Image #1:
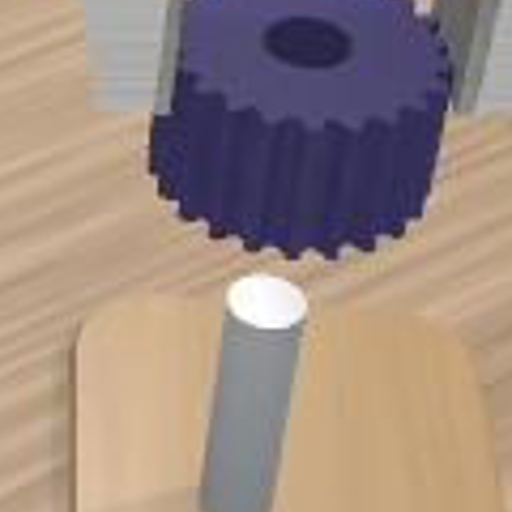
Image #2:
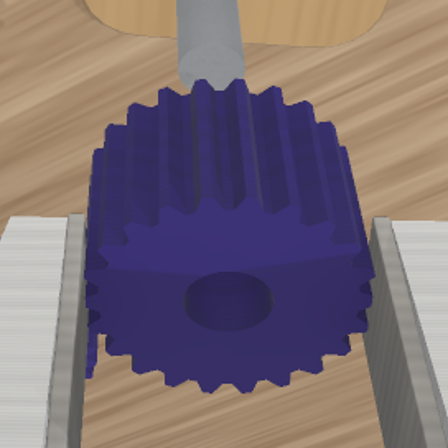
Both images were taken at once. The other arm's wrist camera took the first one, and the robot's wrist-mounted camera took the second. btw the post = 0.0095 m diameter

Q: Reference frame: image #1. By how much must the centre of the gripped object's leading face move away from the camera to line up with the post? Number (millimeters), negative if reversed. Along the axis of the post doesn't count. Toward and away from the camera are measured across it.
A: 0

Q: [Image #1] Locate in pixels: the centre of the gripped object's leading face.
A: (287, 169)

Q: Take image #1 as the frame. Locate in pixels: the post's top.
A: (267, 301)

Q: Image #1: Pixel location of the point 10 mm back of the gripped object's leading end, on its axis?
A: (298, 99)

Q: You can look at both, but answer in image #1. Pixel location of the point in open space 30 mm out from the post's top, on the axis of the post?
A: (299, 100)

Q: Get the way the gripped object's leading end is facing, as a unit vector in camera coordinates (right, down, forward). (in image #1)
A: [-0.02, 0.79, 0.61]

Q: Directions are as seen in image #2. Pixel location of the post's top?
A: (211, 70)

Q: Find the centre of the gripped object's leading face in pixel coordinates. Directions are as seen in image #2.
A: (219, 177)

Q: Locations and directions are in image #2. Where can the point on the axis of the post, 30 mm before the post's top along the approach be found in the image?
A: (224, 245)

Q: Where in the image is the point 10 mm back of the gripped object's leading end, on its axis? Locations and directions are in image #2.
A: (224, 243)

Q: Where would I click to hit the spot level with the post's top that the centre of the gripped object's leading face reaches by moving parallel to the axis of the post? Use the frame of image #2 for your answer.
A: (211, 69)

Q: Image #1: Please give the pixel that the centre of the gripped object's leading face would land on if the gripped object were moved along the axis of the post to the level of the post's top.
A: (266, 300)
